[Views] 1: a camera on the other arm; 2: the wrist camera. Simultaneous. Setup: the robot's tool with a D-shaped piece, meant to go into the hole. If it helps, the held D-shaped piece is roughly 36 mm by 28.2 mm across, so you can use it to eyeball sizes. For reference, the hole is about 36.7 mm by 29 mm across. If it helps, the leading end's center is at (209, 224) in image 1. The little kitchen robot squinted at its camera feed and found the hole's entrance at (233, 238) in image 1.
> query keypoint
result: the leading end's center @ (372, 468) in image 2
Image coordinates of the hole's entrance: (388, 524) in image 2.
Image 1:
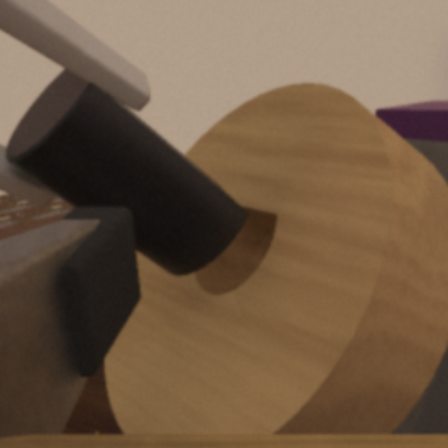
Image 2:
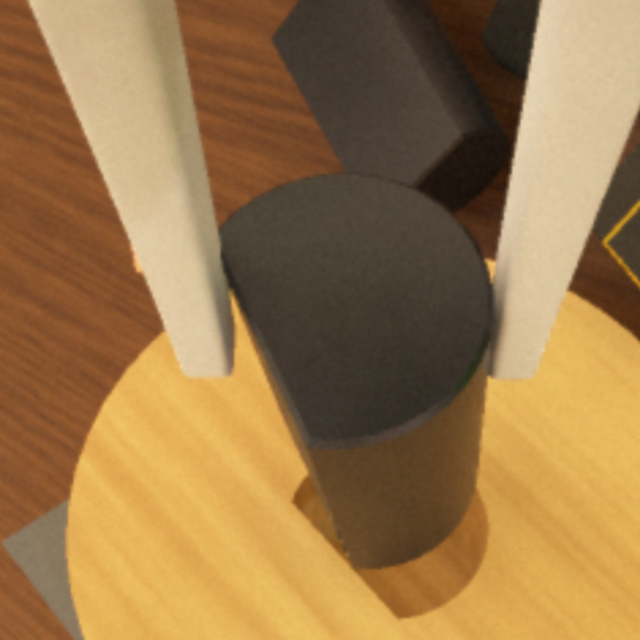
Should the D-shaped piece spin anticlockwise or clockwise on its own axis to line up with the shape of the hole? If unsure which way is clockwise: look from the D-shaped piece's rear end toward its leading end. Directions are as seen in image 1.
anticlockwise
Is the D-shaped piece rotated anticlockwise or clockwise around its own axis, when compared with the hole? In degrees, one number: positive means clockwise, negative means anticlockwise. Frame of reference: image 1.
16
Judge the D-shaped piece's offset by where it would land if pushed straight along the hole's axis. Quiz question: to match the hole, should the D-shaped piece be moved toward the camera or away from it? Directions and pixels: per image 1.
Away from it
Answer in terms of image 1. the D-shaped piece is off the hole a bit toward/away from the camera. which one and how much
toward, 5 mm
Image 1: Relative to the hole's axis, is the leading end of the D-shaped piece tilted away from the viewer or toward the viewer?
toward
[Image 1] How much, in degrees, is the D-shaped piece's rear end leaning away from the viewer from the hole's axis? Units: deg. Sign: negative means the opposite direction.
5
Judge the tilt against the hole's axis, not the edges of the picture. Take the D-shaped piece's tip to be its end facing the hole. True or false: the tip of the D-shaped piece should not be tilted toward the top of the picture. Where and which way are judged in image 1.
False
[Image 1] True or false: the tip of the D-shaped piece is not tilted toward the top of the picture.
True
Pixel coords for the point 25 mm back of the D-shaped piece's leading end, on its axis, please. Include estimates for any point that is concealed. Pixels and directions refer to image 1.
(142, 172)
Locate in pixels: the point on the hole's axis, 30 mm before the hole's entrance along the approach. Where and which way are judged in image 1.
(154, 196)
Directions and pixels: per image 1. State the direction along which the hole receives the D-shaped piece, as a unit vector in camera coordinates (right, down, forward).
[0.64, 0.39, 0.66]
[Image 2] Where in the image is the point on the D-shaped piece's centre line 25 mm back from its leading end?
(359, 406)
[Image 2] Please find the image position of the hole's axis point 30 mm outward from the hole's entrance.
(394, 437)
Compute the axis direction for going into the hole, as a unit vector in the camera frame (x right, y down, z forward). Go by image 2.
[-0.07, 0.44, 0.89]
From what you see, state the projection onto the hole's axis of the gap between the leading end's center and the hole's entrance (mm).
13
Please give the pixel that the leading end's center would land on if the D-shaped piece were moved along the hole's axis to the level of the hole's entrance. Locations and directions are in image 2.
(371, 504)
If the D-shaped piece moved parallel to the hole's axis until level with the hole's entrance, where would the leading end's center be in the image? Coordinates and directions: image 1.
(242, 242)
